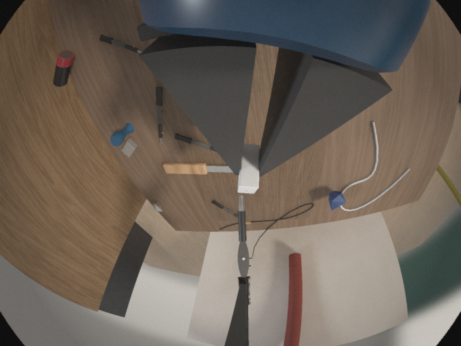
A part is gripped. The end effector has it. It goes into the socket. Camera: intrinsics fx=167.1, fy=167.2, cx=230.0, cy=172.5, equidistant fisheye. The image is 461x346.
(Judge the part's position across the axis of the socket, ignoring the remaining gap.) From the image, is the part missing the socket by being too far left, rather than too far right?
Yes
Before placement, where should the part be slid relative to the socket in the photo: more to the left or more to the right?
It should be slid more to the right.
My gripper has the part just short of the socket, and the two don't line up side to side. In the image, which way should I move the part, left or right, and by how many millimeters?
Right, 3.4 mm
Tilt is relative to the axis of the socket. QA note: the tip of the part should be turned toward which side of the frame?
Right
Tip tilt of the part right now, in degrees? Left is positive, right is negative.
+6°
